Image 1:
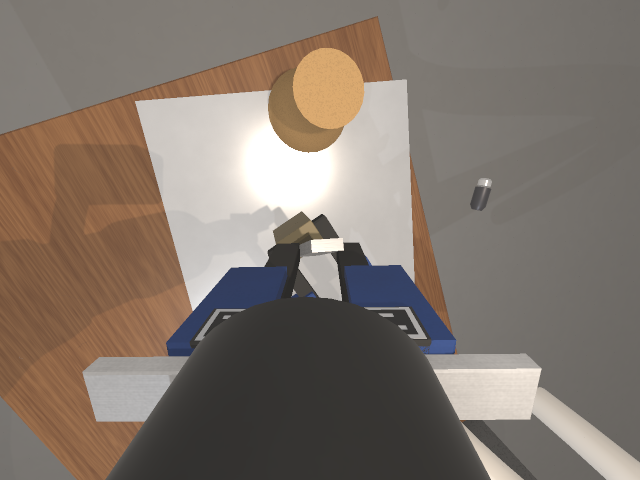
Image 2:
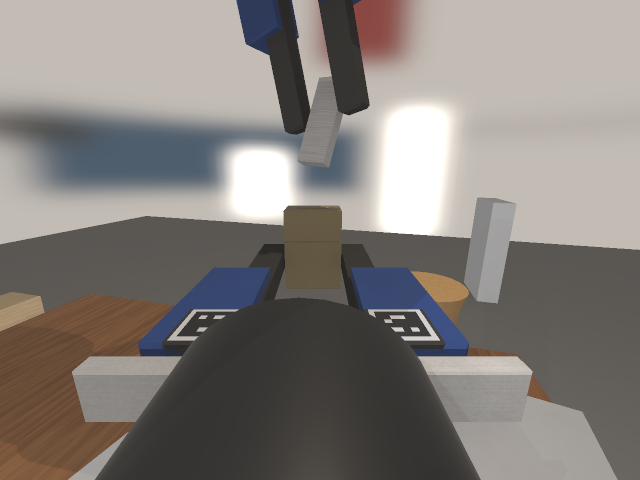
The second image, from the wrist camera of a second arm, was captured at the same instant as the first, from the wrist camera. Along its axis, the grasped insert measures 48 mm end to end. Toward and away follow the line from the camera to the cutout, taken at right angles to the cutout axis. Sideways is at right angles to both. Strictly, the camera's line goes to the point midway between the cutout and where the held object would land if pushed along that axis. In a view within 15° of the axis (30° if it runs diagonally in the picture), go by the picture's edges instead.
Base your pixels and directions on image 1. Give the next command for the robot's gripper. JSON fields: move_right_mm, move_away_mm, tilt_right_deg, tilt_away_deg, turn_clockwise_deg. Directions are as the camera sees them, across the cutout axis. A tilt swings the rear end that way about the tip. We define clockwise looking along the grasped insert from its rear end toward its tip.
{"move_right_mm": 0.0, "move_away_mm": 0.1, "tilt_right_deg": -14, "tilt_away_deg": 16, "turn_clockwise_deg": -32}
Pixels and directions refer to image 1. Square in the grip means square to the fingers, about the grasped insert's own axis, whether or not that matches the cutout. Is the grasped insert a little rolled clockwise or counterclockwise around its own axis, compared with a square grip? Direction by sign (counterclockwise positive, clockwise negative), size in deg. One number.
+4
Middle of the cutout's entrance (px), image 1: (300, 242)
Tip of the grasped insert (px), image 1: (306, 251)
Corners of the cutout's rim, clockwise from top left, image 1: (288, 245), (308, 232), (312, 239), (293, 252)
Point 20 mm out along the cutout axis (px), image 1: (305, 250)
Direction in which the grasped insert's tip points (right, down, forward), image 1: [-0.28, 0.11, 0.95]
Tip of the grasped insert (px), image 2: (312, 164)
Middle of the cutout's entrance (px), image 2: (313, 207)
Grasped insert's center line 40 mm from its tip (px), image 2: (331, 94)
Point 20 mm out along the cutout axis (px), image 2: (312, 171)
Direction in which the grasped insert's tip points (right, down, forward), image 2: [-0.26, 0.97, -0.01]
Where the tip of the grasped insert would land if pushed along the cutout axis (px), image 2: (313, 207)
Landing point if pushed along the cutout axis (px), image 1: (300, 242)
